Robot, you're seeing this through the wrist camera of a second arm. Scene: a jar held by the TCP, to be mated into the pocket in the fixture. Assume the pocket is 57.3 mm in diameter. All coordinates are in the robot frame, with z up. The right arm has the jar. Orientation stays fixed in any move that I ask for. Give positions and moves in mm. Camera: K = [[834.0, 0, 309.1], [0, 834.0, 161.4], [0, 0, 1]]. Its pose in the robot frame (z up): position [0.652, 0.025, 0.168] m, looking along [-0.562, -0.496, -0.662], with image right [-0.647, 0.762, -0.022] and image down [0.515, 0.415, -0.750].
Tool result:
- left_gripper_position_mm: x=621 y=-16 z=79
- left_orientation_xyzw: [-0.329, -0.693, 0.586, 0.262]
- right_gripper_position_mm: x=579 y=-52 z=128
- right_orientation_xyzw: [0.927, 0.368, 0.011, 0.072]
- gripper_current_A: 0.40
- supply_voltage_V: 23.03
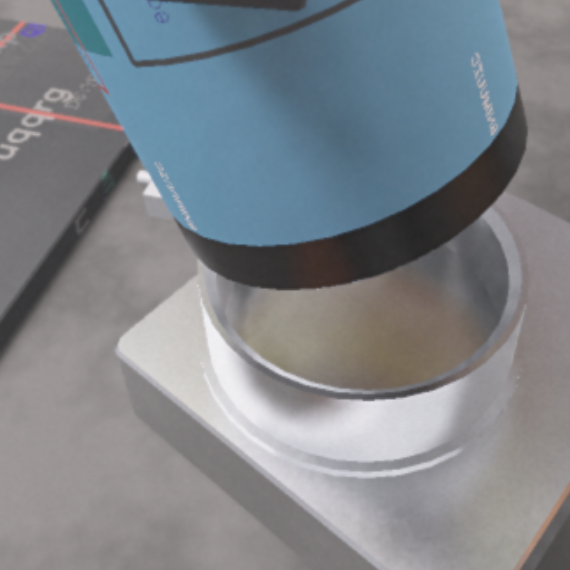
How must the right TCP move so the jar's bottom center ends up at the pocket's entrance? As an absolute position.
x=569 y=-57 z=95
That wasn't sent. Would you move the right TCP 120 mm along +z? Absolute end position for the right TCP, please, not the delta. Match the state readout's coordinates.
x=579 y=-52 z=248
